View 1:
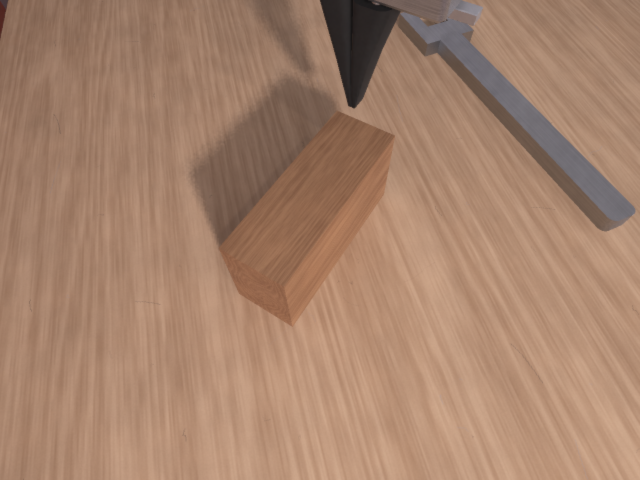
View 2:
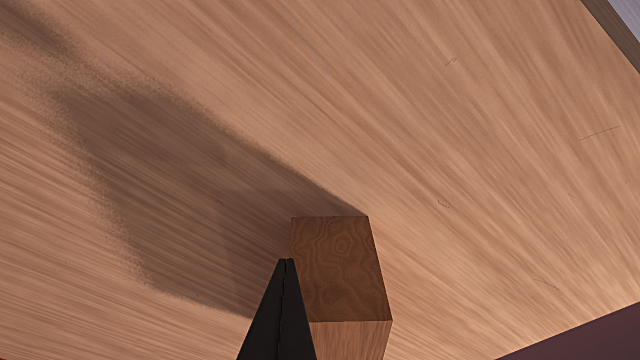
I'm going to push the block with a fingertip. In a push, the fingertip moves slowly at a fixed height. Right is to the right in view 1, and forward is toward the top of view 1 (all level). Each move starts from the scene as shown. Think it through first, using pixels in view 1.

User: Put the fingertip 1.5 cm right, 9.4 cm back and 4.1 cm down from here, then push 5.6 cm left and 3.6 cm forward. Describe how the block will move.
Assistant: Center of mass: (315, 216)
Path: (379, 244) to (299, 203)
Looking along the push, its line passes 1.4 cm right of the center of mass.
Pushing on the right turns it counterclockwise.
Answer: It slides, and turns counterclockwise by about 40° (seen from above).

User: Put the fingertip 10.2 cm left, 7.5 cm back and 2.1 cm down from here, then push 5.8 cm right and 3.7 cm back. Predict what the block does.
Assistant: Center of mass: (315, 216)
Path: (206, 206) to (290, 253)
Looking along the push, its line passes 3.2 cm right of the center of mass.
Pushing on the right turns it counterclockwise.
Answer: It slides, and turns counterclockwise by about 25° (seen from above).

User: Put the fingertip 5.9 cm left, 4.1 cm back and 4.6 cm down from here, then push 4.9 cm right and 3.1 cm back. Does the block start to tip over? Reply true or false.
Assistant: Center of mass: (315, 216)
Path: (276, 188) to (342, 222)
The push is 0.8 cm up, and the edge of the base is 2.4 cm past the center of mass.
Tipping takes table friction over about 3.0, and most tables have less.
Answer: false

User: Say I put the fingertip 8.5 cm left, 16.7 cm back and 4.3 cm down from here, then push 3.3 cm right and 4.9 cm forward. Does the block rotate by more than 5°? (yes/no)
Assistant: Center of mass: (315, 216)
Path: (223, 351) to (282, 278)
Looking along the push, its line passes 0.1 cm right of the center of mass.
That leaves almost no lever to turn it.
Answer: no

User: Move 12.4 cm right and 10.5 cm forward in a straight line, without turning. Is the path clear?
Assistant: Path of the gripper's tip: (355, 103) to (496, 14)
Height above the table: 5.4 cm to 5.4 cm
Nothing is in the way.
Answer: Yes.
